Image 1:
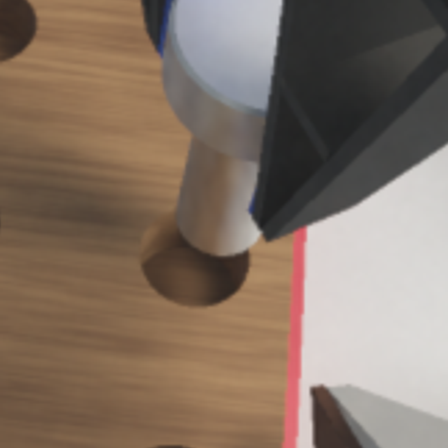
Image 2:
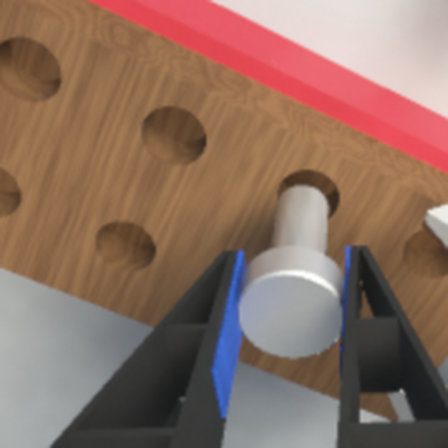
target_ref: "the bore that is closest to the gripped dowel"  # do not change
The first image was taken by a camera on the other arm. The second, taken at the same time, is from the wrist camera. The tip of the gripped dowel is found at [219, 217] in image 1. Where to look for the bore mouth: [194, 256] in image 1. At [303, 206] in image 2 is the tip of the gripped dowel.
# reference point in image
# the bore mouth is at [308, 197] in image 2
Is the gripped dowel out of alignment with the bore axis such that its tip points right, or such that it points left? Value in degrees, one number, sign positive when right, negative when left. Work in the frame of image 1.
-0.3
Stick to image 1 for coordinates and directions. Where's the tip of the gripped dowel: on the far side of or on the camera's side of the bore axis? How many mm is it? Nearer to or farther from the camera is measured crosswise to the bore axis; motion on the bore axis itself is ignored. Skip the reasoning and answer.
Far side, 2 mm
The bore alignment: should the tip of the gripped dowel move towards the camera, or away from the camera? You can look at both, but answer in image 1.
Towards
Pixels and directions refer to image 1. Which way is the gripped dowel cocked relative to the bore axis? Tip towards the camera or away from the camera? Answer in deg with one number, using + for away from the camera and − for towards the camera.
+0.4
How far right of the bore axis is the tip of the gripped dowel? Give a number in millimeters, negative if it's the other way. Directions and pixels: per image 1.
+2
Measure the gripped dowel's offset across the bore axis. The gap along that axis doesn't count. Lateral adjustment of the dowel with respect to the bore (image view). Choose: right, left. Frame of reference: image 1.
Left
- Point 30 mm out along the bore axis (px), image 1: [227, 132]
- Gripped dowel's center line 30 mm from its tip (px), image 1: [258, 81]
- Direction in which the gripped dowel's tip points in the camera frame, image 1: [-0.09, 0.55, 0.83]
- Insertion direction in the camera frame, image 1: [-0.09, 0.55, 0.83]
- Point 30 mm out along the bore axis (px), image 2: [299, 274]
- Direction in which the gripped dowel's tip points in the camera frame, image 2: [0.02, -0.60, 0.80]
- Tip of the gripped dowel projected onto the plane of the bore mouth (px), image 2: [305, 187]
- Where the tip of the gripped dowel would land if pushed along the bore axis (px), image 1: [210, 246]
